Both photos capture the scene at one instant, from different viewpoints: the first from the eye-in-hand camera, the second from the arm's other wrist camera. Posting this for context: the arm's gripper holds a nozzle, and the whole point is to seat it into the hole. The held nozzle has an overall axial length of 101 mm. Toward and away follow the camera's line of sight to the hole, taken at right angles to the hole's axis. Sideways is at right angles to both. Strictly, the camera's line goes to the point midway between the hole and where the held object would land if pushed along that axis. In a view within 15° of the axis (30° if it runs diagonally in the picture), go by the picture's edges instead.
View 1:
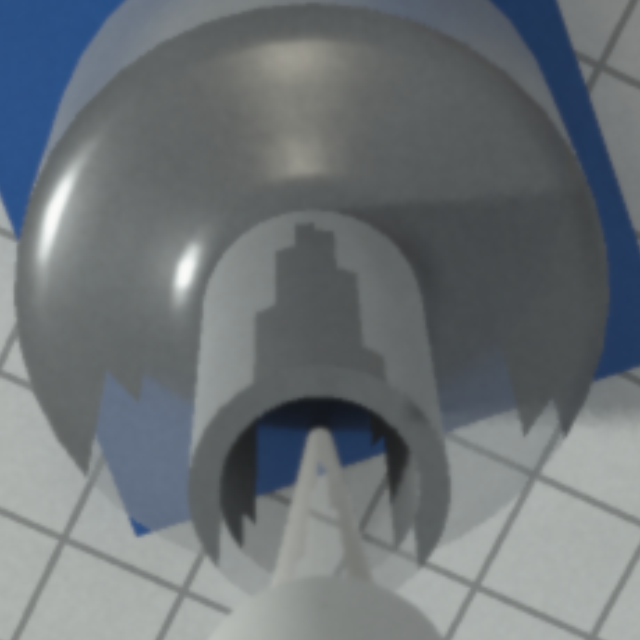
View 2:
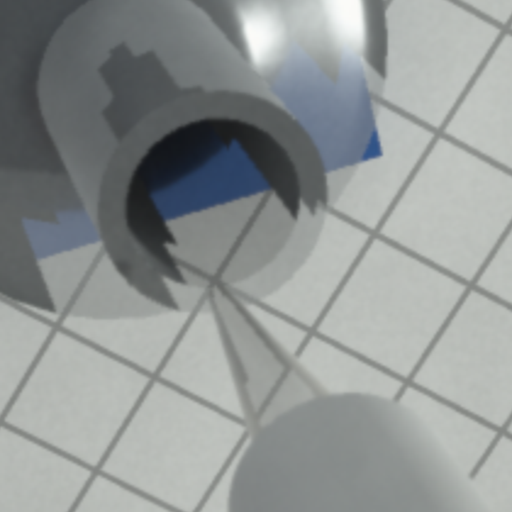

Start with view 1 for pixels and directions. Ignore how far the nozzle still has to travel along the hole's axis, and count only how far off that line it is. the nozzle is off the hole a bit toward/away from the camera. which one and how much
toward, 5.4 mm

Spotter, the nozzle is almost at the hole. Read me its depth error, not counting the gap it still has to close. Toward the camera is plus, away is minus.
+5.4 mm
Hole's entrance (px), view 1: (319,491)
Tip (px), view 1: (319,440)
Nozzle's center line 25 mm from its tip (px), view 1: (323,585)
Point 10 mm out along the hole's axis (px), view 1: (321,545)
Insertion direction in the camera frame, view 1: [-0.02, -0.30, 0.95]
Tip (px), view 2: (218,296)
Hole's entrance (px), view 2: (212,203)
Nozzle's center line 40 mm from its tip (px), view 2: (338,494)
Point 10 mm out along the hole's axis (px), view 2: (236,240)
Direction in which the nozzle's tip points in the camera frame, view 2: [-0.01, -0.38, 0.92]
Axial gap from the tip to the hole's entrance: 5.7 mm
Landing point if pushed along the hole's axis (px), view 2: (205,273)
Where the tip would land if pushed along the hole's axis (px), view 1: (318,412)

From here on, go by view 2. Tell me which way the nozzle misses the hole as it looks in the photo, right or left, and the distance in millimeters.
Left, 3.1 millimeters

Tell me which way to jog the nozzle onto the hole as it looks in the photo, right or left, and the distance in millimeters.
Right, 3.1 millimeters
